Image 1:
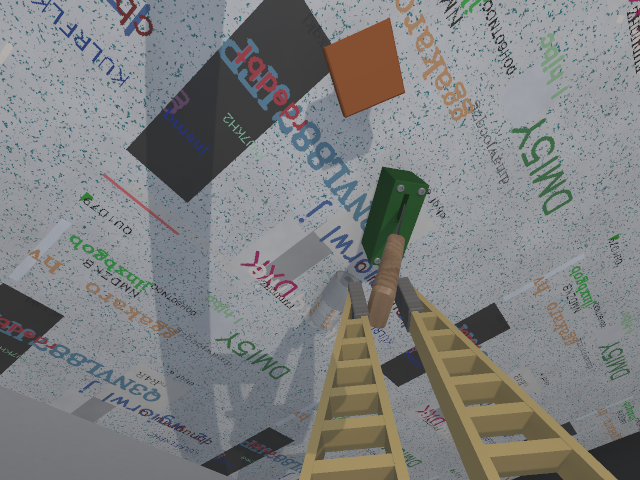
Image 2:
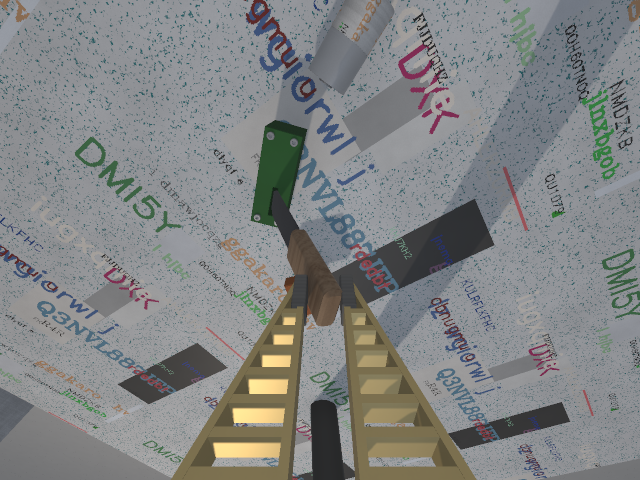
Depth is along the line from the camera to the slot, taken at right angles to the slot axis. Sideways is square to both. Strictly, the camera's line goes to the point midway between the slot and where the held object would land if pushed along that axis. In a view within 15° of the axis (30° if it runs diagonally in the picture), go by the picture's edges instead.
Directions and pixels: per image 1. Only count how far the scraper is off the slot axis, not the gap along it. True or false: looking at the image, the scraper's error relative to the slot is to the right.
False

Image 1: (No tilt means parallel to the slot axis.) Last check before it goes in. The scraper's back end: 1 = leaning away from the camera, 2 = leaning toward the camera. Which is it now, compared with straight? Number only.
2

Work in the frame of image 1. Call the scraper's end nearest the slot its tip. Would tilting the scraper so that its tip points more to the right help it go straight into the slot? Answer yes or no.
no

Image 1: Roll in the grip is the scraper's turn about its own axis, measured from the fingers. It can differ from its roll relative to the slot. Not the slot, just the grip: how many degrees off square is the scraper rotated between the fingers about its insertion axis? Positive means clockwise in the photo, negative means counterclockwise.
13.5°

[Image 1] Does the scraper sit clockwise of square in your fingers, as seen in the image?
Yes

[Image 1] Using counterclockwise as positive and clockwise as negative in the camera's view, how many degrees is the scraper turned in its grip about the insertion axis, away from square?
-13.5°

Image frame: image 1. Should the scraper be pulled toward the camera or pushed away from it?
pulled

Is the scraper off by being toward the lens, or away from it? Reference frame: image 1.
Away from the lens, 2.1 mm.

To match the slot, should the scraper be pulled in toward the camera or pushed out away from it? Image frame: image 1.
Pulled in
